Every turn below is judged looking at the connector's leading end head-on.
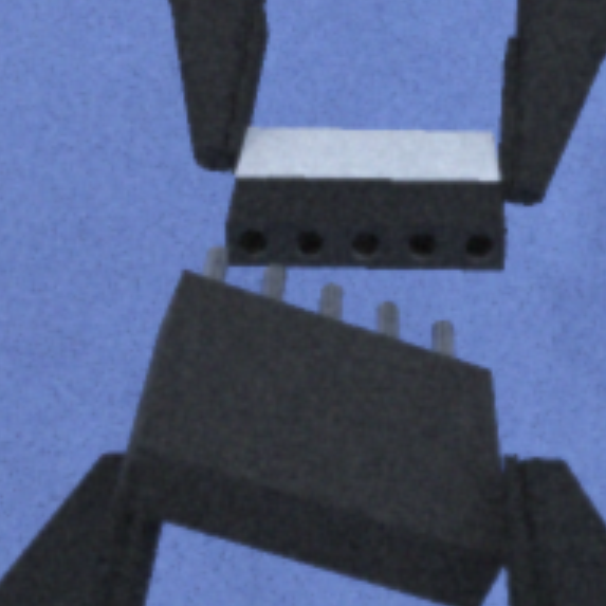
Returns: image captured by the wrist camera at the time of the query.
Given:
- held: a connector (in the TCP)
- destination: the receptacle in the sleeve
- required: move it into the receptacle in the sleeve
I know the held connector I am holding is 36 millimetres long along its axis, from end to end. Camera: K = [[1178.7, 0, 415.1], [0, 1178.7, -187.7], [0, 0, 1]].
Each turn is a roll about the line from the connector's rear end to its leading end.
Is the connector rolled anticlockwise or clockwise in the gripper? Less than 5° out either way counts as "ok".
anticlockwise
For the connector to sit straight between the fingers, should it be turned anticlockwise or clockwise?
clockwise
